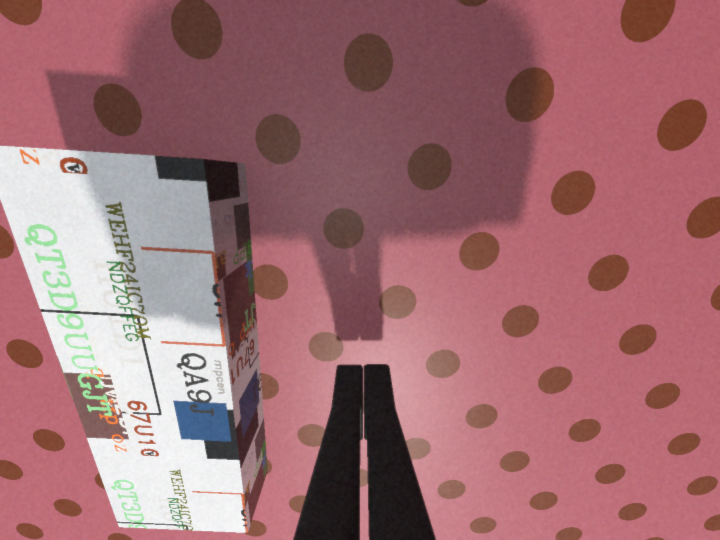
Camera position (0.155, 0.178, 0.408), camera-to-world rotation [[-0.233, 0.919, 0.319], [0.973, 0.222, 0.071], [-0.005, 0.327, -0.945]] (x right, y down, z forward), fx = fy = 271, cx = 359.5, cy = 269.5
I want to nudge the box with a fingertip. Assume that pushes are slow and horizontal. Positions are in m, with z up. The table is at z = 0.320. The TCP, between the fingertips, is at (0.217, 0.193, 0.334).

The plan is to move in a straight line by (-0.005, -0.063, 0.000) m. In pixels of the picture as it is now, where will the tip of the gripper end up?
(171, 328)

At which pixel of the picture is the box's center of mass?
(175, 365)

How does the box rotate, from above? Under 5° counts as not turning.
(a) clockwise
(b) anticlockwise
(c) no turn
b
